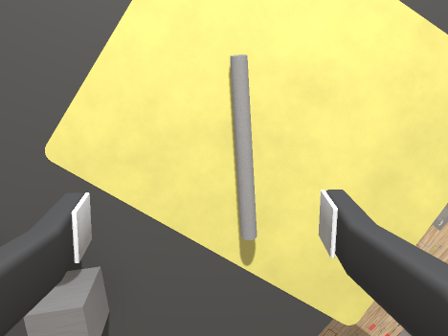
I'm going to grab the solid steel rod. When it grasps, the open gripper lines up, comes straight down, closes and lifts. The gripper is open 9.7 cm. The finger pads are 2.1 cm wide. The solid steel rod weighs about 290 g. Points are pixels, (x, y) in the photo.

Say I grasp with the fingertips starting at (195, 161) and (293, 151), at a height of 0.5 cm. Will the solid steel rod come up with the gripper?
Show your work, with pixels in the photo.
Way in: clear.
The fingers overlap it by 1.1 cm from their tips.
Width at the pads: 1.6 cm
Once gripped, the pads press on it head-on.
Weight: about 290 g
Center of mass: (244, 149), 0.8 cm horizontally from the middle of where it's gripped
The pads can hold that.
Answer: Yes.
